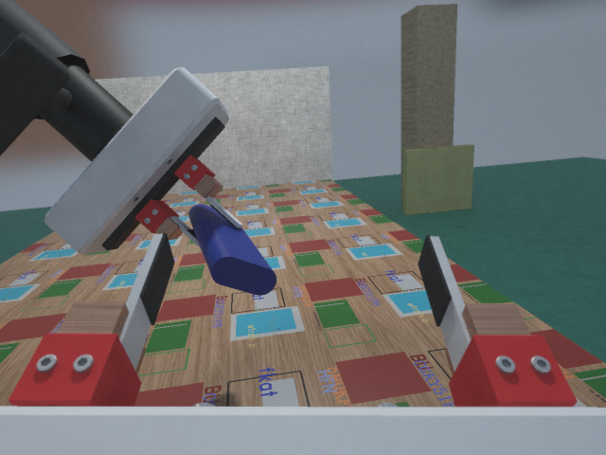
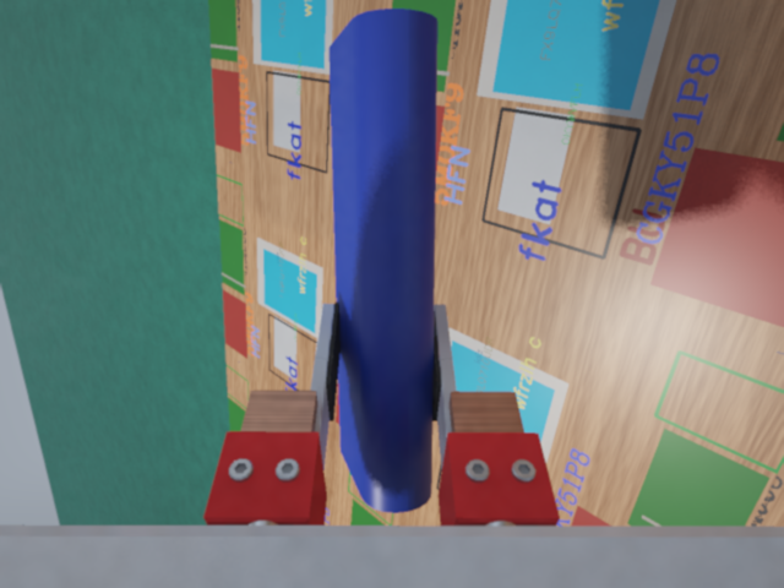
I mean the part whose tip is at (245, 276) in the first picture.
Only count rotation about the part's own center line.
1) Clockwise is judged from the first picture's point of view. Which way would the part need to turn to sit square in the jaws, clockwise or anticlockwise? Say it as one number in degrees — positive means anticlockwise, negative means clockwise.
-17
